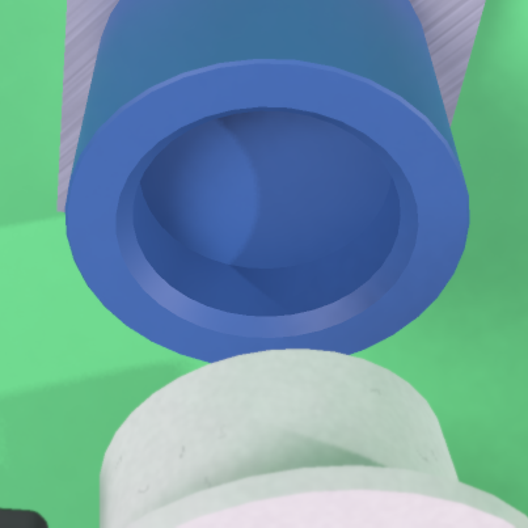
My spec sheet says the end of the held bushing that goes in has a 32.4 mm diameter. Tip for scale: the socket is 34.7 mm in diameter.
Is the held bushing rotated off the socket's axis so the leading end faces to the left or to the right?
Left
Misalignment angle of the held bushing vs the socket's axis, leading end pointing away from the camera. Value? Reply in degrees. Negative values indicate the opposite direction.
2.0
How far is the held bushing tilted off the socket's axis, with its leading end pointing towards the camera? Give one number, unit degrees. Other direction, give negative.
-2.0
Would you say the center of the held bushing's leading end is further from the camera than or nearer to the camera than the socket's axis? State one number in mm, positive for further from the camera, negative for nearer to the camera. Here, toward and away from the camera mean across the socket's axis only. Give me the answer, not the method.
-5
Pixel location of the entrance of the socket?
(266, 230)
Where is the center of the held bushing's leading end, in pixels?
(273, 477)
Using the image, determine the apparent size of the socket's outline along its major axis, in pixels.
270 px
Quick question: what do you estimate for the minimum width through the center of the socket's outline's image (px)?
206 px
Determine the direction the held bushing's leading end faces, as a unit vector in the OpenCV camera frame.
[-0.10, -0.47, 0.87]
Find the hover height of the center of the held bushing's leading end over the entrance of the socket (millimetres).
40 mm
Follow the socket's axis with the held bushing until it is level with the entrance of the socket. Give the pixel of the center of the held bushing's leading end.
(266, 197)
